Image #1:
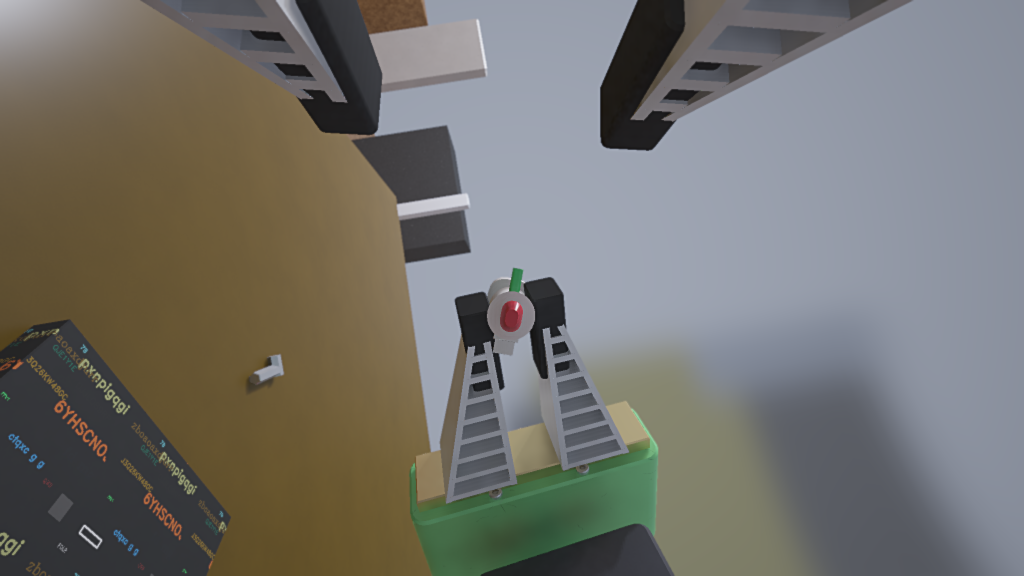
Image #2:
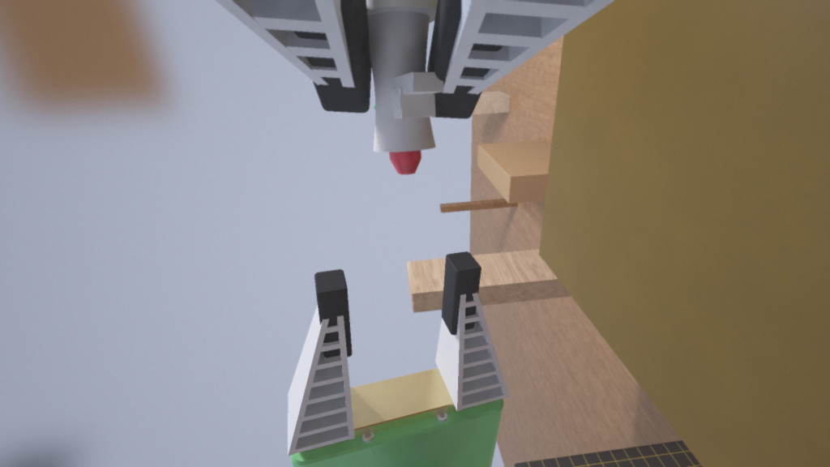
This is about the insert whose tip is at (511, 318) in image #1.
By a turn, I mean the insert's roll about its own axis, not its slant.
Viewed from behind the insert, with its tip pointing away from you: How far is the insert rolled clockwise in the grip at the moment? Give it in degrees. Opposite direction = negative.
-22.0
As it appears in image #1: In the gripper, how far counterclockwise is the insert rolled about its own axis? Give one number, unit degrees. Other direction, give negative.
-22.0
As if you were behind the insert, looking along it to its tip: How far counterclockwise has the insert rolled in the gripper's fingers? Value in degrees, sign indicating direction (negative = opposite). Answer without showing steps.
22.0
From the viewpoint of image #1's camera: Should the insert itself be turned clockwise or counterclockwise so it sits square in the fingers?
counterclockwise
